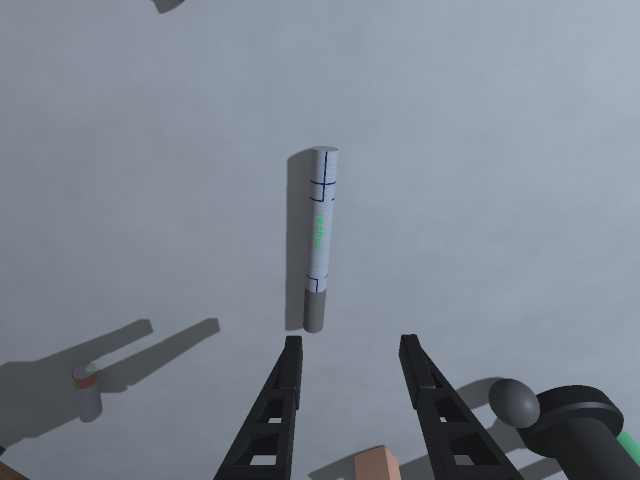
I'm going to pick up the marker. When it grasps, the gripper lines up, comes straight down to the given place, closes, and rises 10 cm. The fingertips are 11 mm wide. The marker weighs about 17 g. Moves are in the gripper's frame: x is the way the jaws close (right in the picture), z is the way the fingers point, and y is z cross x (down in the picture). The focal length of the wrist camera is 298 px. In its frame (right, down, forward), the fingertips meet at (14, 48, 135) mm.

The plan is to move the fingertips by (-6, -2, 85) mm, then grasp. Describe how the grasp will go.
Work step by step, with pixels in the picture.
Open fingertips: (302, 250) and (364, 249)
Their height above the table: 6 mm
Way in: clear.
The fingers overlap it by 10 mm from their tips.
Width at the pads: 15 mm
Once gripped, the pads press on it head-on.
Weight: about 17 g
Center of mass: (318, 251), 0 mm horizontally from the middle of where it's gripped
The pads can hold that.
Answer: It's held firmly, and lifts cleanly.

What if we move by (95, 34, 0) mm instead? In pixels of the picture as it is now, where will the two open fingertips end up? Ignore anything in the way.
(495, 392) and (584, 392)

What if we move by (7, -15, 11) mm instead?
(316, 303) and (412, 302)

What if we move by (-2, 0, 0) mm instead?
(297, 345) and (394, 344)

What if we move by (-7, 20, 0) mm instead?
(290, 375) and (381, 374)

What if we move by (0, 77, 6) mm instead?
(310, 431) and (384, 431)

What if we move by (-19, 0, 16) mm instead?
(266, 321) and (353, 320)

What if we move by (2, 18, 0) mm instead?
(309, 372) and (400, 372)
